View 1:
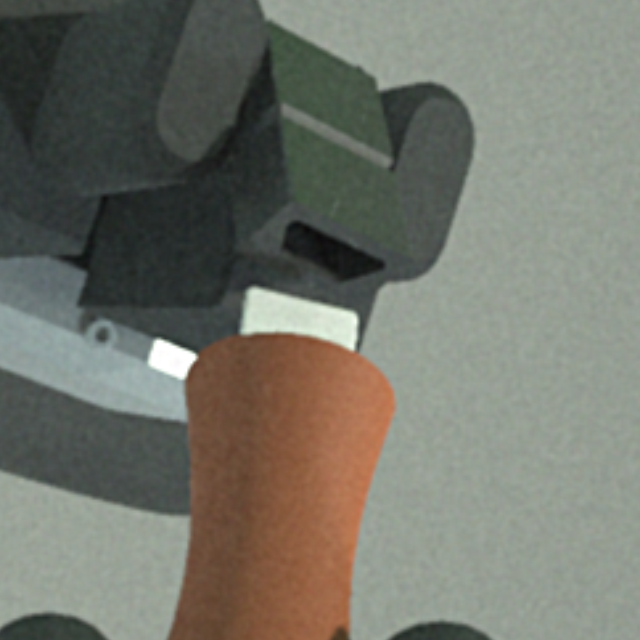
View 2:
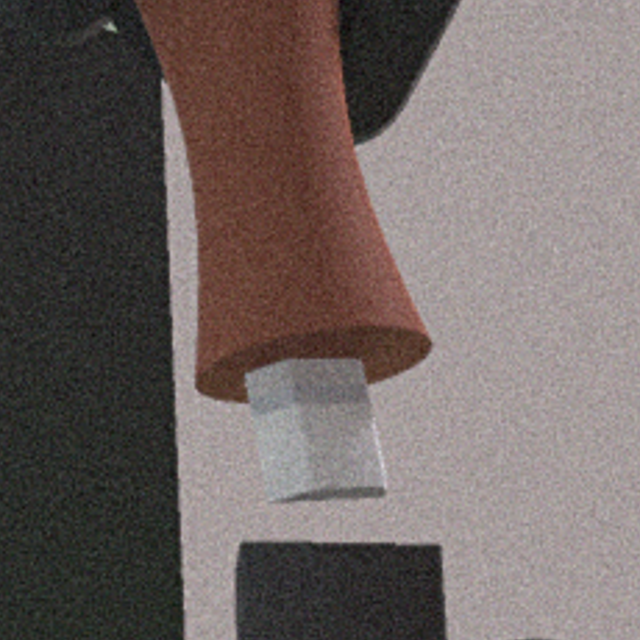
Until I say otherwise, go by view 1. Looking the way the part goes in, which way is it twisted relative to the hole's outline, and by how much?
Counterclockwise, 24°
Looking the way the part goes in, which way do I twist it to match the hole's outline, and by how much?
Clockwise, 24°
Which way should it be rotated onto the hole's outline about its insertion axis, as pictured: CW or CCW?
CW
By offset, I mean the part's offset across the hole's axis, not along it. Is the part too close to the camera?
No.
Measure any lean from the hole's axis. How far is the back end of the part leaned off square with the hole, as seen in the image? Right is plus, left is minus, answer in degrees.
-11°
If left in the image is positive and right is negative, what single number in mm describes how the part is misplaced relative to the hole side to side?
+3 mm
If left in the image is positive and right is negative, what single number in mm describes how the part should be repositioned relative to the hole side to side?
-3 mm
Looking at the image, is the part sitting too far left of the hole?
Yes
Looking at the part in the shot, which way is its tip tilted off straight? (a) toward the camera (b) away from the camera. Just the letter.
b
